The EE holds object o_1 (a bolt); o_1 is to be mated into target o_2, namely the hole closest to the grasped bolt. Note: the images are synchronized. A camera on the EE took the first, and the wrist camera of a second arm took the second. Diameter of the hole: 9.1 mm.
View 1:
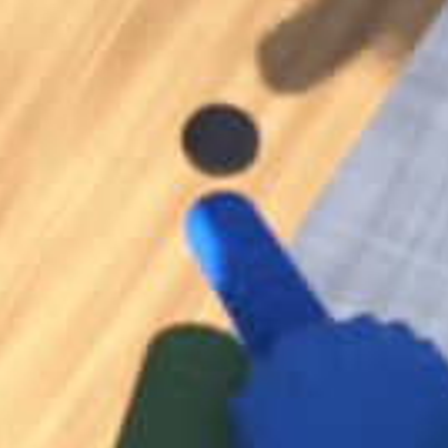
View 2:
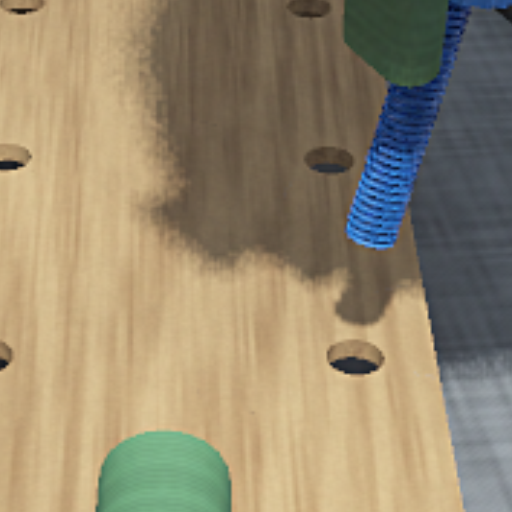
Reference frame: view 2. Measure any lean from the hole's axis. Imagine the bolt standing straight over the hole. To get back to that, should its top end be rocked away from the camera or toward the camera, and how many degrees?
Toward the camera, 7 degrees.
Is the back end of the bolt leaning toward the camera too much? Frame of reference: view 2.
No
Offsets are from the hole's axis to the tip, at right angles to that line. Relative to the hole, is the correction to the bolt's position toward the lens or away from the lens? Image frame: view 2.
Away from the lens
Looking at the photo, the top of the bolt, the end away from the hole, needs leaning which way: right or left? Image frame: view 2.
left
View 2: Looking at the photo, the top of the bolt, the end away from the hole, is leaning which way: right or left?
right
